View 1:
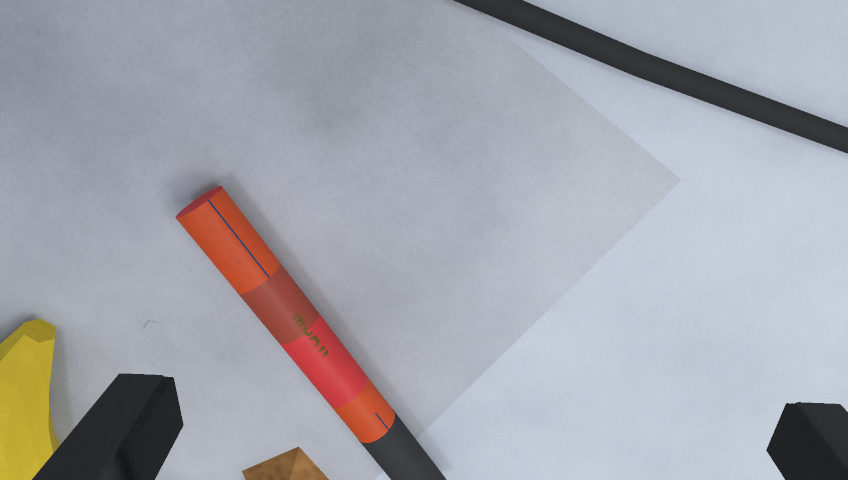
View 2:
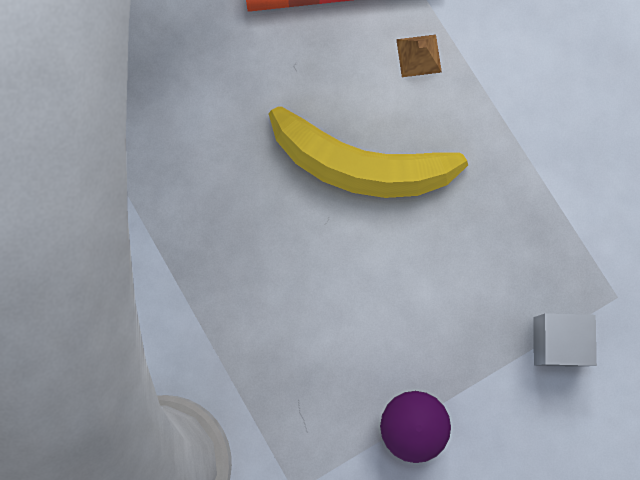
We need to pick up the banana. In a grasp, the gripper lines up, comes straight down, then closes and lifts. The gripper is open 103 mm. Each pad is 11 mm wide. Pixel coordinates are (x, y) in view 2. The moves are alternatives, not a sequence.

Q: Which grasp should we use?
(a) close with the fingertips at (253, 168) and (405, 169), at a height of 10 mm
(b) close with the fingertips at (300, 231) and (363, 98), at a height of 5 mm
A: (b)

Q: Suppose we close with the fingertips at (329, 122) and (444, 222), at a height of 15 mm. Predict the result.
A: It slips out of the fingers as they lift.

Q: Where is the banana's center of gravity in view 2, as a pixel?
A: (361, 162)

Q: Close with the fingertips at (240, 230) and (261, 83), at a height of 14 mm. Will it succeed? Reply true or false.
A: false

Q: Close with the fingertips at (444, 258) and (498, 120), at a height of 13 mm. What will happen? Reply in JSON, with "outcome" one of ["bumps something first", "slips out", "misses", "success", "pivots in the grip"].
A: {"outcome": "misses"}
